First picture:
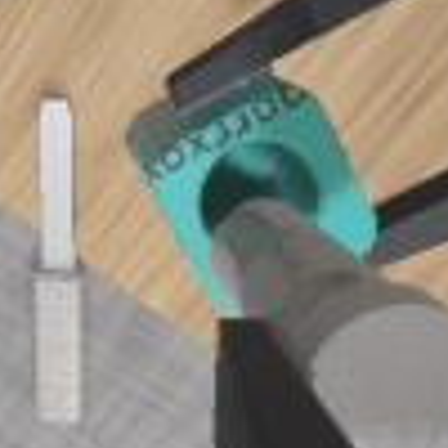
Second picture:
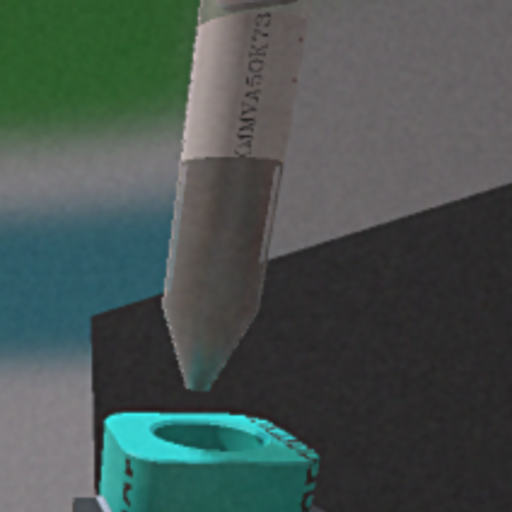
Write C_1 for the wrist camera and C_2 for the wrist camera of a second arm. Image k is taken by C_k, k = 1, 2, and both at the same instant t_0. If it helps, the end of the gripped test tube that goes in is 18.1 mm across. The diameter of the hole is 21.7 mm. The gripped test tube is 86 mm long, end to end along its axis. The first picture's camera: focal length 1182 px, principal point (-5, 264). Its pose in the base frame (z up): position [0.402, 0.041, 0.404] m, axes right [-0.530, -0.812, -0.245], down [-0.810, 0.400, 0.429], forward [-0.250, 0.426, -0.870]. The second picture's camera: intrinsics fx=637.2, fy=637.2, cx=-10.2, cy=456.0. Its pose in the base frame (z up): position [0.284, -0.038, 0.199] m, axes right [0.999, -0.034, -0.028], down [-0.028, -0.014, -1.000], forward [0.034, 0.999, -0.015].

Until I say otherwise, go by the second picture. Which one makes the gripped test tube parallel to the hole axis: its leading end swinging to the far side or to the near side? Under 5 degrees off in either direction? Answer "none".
none
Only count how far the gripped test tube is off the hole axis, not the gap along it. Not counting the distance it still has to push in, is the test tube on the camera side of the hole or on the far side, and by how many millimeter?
On the far side, 4.8 mm.
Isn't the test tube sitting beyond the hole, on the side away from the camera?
Yes
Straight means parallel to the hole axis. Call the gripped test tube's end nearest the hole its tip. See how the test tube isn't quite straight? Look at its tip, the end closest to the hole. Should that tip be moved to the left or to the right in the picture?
Right
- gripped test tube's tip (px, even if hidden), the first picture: (244, 232)
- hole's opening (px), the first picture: (259, 200)
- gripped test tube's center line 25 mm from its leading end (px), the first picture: (275, 265)
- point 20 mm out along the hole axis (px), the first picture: (285, 226)
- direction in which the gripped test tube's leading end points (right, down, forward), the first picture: [0.01, -0.24, 0.97]
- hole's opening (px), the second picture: (208, 433)
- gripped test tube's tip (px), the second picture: (197, 388)
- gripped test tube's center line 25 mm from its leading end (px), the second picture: (216, 261)
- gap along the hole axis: 8.0 mm
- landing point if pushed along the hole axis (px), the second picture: (193, 426)
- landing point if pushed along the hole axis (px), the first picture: (236, 221)
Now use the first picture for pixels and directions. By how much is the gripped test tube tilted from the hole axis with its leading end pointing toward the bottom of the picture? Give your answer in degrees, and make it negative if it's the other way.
1.5
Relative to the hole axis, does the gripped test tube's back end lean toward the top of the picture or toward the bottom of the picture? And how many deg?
1.5 degrees up
